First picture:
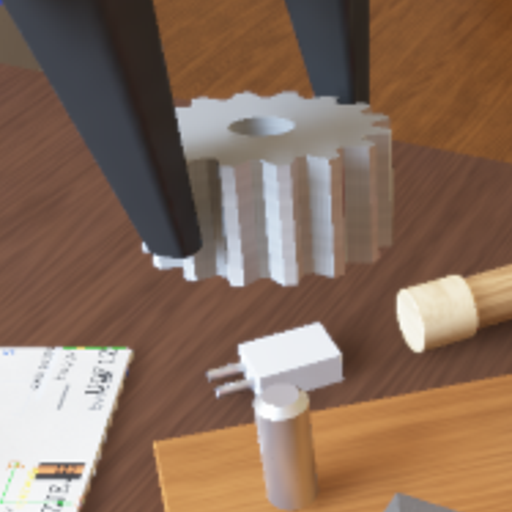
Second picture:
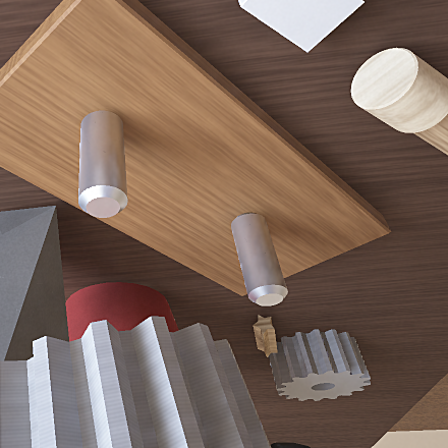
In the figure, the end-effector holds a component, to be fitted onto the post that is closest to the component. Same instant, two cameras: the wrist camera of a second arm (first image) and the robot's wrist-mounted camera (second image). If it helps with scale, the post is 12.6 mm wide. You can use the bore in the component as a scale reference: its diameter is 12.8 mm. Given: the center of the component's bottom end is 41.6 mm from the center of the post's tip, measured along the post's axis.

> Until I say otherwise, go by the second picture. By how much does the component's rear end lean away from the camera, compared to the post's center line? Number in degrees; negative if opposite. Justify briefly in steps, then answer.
If it were straight, the component would be seen about 72° from end-on
It's seen about 68° from end-on
Its rear end leans 72 - 68 = 4° nearer to the camera, so its leading end points further from the camera
Answer: -4
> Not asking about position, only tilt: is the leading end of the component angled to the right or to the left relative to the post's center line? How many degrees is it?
Left, 10°
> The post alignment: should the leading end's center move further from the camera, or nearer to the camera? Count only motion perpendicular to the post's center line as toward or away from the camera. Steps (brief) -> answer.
The second picture: leading end at [105, 388], post at [103, 207]
The first picture: leading end at [269, 237], post at [280, 395]
Let g be the gap along the axis, d the offset away from the second picture's camera, and s the offset to the right in the second picture
s ≈ 0.0 mm
In the second picture it looks 34.6 mm out along the axis: 0.79 g + 0.61 d = 34.6
In the first picture it looks 31.6 mm out along the axis: 0.79 g - 0.41 d + 0.47 s = 31.6
Solving: g = 41.5 mm, d = 2.9 mm
Answer: Nearer
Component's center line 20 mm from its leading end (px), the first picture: [262, 138]
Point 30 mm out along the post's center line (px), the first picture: [265, 282]
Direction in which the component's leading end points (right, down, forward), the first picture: [0.00, 0.84, 0.55]
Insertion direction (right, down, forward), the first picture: [0.01, 0.72, 0.69]
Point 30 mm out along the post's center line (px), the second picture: [104, 324]
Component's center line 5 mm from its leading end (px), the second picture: [110, 416]
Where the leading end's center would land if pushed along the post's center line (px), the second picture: [103, 214]
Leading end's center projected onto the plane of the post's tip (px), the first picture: [289, 398]
